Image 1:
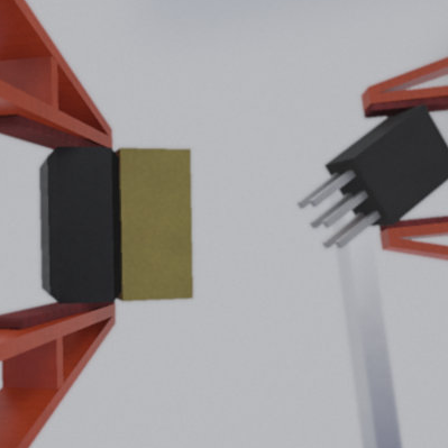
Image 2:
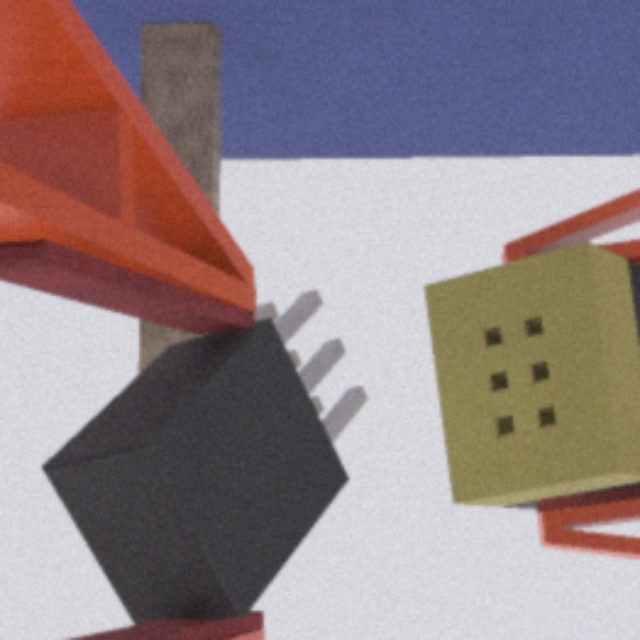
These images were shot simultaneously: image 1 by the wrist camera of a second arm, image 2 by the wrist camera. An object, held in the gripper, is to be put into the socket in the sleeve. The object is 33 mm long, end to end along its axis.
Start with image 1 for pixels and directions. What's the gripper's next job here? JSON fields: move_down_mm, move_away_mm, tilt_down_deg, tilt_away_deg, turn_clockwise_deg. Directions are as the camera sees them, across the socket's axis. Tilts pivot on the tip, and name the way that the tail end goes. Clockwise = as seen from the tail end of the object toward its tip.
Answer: {"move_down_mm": -0.2, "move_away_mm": -6.4, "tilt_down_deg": 34, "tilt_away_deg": -4, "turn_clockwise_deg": 0}
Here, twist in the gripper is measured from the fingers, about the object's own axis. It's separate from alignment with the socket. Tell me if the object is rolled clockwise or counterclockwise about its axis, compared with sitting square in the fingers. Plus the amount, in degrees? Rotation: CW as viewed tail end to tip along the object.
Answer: Counterclockwise, 9°
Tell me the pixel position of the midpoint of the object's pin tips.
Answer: [319, 225]
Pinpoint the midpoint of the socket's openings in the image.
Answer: [175, 225]
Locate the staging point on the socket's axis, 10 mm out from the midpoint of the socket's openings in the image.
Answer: [227, 224]
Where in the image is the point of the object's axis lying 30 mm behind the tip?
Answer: [418, 146]
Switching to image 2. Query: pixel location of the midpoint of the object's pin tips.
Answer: [314, 352]
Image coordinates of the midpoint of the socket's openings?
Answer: [518, 375]
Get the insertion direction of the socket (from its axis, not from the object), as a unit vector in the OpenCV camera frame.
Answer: [0.48, -0.01, 0.88]
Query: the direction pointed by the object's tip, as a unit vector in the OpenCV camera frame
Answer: [0.37, -0.57, 0.74]
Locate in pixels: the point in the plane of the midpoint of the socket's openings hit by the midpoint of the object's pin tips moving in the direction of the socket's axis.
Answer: [467, 386]
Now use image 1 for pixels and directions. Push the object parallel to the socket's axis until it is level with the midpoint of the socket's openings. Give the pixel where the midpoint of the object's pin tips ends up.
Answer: [166, 226]
